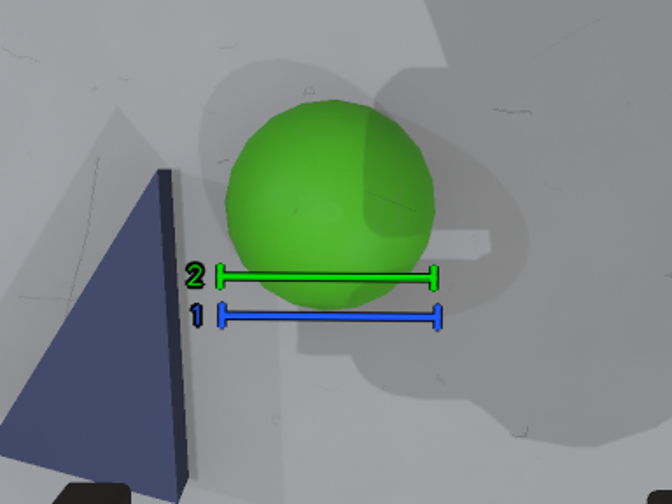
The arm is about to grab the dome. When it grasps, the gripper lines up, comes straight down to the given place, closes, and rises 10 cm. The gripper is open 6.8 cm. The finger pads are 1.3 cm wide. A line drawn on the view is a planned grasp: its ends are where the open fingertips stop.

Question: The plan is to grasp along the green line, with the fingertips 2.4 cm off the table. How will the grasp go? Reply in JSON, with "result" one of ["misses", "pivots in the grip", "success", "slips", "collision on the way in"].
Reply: {"result": "slips"}
